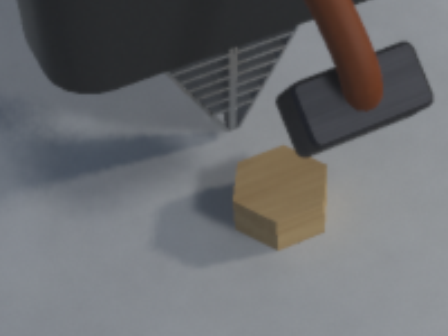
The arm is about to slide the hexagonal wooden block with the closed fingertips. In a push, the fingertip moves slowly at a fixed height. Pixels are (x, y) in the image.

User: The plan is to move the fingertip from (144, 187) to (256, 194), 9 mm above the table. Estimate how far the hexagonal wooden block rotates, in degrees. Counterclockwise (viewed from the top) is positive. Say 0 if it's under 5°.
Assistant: 0
